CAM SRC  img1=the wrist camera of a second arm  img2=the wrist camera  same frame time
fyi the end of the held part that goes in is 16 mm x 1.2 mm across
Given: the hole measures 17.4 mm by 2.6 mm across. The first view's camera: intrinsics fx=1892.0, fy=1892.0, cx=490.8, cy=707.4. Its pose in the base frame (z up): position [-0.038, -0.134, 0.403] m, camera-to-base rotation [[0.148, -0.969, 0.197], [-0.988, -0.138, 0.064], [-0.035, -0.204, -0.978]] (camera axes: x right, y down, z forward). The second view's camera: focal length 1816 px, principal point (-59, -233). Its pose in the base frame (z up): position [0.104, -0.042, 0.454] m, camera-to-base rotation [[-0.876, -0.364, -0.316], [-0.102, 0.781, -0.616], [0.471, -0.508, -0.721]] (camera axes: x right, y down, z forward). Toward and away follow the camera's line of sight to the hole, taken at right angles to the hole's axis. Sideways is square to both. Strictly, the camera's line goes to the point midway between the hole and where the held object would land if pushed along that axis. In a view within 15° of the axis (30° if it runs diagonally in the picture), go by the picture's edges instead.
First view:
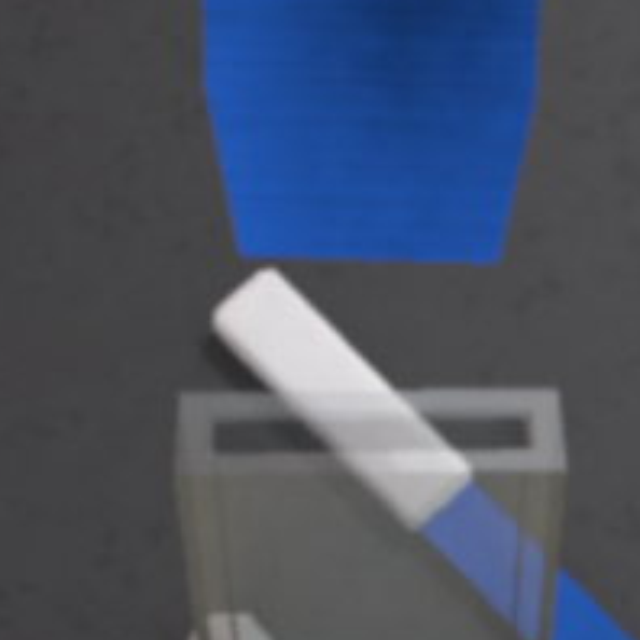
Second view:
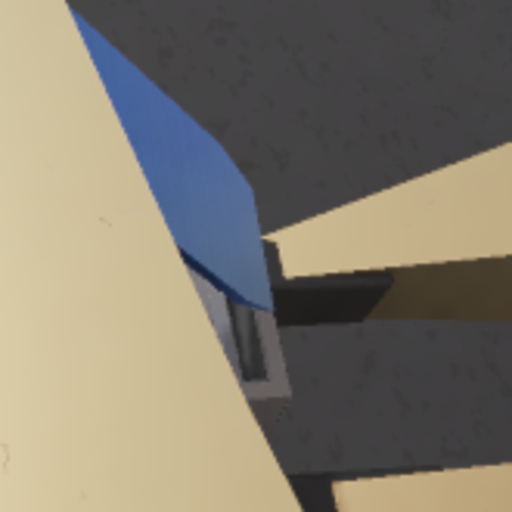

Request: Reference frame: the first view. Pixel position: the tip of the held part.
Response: (368, 259)
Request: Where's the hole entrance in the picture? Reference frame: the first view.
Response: (370, 430)
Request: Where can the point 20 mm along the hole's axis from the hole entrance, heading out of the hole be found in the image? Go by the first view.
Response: (363, 120)
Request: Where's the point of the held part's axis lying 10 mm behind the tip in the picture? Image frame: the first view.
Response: (370, 48)
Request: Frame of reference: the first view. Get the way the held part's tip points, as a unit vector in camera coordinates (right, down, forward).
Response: [-0.03, 0.94, 0.33]
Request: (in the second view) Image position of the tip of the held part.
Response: (260, 249)
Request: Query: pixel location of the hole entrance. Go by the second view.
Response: (239, 297)
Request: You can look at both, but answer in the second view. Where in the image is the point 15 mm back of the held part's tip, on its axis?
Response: (198, 196)
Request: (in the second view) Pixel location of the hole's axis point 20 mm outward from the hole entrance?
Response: (273, 216)
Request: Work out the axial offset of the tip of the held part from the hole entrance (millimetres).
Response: 12
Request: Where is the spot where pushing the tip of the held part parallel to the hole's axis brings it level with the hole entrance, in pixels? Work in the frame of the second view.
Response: (240, 296)
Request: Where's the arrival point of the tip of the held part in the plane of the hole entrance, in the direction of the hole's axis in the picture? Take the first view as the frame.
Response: (372, 432)
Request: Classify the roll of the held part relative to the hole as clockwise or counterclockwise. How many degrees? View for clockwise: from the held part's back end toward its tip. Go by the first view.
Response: 2° clockwise
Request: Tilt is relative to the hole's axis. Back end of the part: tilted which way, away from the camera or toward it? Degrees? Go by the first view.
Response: Away from the camera, 33°
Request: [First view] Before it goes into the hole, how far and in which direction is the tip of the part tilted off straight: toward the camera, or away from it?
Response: 33° toward the camera
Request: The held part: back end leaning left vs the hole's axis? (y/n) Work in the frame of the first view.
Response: no
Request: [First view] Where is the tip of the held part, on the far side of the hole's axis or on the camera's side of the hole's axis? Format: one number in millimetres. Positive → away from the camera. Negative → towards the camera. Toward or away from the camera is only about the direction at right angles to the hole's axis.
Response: 0
